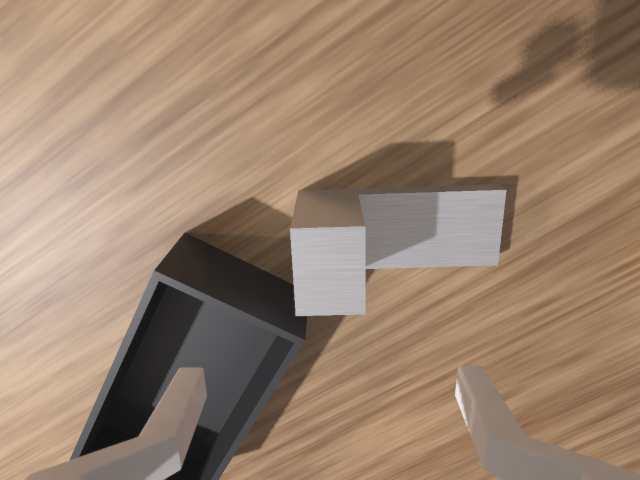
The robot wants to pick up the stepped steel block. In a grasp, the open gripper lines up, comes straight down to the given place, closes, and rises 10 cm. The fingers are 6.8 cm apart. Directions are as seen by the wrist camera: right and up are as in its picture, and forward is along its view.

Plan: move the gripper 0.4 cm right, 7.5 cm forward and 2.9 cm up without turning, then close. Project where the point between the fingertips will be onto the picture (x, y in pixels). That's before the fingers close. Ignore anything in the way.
(335, 263)

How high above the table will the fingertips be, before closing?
6.3 cm

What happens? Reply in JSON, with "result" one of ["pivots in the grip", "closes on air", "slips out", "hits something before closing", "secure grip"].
{"result": "closes on air"}
